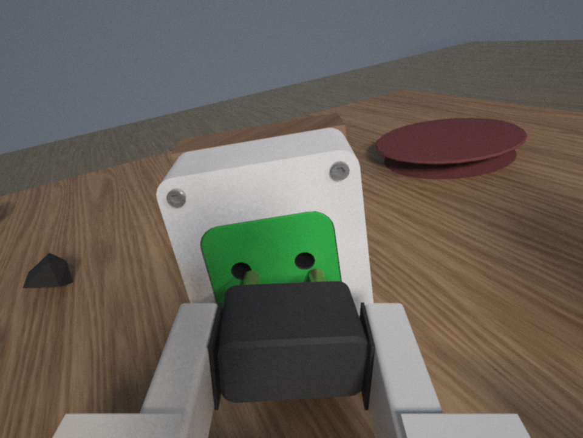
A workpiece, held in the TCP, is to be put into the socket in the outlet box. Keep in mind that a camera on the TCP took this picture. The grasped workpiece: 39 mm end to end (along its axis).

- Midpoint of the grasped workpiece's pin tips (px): (283, 275)
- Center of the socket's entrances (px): (273, 266)
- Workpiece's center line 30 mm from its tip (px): (291, 345)
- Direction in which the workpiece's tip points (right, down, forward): [-0.07, -0.42, 0.91]
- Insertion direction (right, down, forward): [-0.03, -0.43, 0.90]
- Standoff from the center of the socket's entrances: 2.3 mm
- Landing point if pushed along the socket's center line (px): (283, 270)
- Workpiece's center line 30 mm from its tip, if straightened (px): (286, 346)
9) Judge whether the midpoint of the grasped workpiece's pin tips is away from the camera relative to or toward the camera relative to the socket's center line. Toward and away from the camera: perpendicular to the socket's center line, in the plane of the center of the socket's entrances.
Away
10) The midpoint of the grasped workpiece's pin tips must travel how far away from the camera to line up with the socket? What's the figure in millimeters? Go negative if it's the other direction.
-1.7
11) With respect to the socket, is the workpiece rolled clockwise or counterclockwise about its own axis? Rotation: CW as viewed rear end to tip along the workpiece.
Clockwise
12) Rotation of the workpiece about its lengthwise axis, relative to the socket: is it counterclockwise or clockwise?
Clockwise
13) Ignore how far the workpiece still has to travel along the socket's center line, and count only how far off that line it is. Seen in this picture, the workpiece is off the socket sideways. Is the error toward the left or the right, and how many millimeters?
Toward the right, 3.2 mm
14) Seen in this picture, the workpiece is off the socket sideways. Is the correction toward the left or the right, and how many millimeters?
Toward the left, 3.2 mm
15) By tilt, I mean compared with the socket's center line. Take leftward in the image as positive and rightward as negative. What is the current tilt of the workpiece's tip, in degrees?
2°
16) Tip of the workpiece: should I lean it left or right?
Right.
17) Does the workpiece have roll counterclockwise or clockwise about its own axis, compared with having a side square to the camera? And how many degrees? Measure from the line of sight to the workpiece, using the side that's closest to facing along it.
Clockwise, 5°
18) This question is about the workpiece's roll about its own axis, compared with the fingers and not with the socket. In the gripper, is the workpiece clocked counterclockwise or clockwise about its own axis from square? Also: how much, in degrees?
0°
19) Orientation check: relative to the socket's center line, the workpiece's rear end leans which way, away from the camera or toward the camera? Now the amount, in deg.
Toward, 1°
